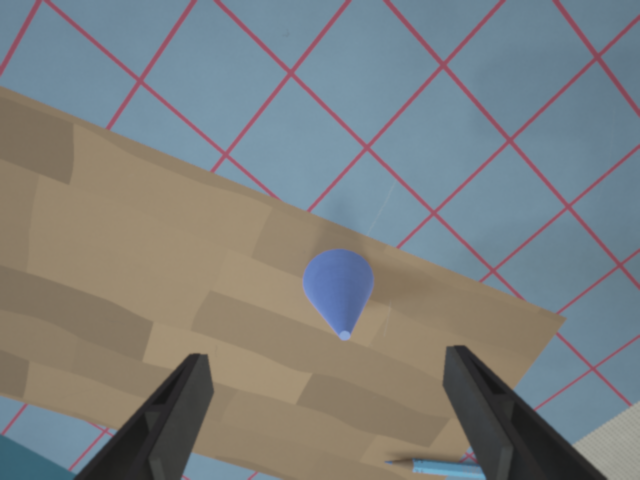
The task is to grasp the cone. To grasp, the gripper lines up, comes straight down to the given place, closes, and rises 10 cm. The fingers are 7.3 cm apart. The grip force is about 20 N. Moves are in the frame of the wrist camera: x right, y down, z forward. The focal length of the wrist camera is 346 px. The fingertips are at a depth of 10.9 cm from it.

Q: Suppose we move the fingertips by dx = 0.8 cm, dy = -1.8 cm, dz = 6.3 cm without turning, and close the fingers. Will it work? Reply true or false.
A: false

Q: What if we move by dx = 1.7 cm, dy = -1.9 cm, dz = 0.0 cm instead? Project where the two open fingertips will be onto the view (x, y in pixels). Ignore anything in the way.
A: (264, 311) and (497, 303)

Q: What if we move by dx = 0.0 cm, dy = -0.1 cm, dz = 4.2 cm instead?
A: (241, 332) and (409, 327)
